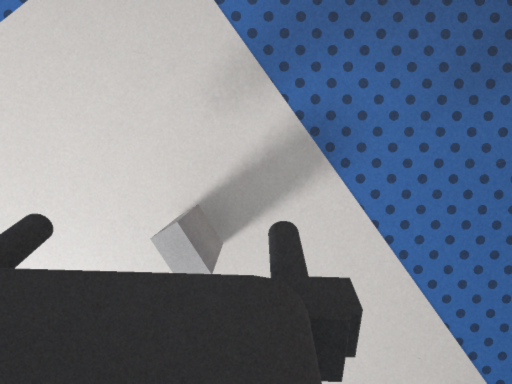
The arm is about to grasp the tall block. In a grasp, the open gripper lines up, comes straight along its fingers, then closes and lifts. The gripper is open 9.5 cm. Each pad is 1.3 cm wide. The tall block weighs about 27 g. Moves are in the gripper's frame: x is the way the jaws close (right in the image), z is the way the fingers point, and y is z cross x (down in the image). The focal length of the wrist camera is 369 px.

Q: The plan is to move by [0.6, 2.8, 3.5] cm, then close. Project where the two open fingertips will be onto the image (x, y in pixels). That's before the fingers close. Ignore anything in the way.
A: [105, 243] and [274, 248]

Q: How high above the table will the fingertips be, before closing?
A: 3.4 cm

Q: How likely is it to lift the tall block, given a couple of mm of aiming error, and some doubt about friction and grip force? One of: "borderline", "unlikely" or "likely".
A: likely
